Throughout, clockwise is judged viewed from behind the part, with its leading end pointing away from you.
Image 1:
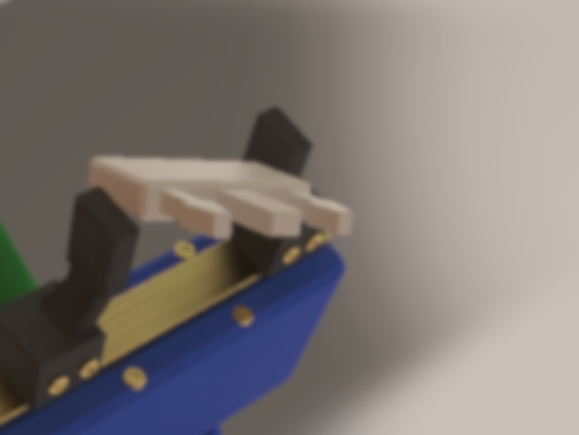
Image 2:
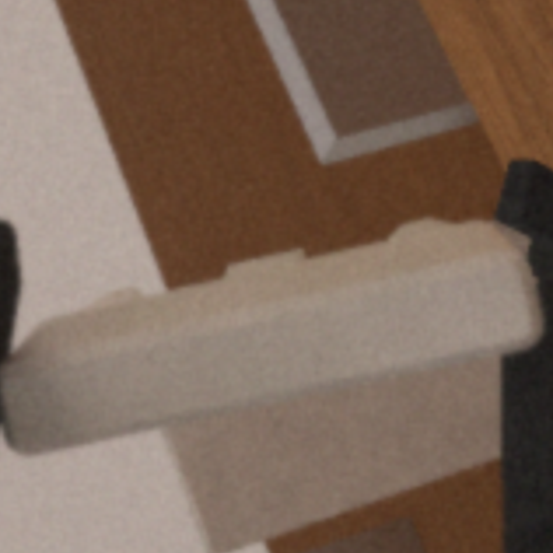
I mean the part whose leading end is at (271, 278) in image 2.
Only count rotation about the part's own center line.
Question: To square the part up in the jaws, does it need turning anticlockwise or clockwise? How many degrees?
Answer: 20° clockwise

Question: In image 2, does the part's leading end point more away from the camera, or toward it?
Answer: Away

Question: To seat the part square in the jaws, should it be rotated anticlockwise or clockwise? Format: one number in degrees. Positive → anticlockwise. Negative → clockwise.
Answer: -20
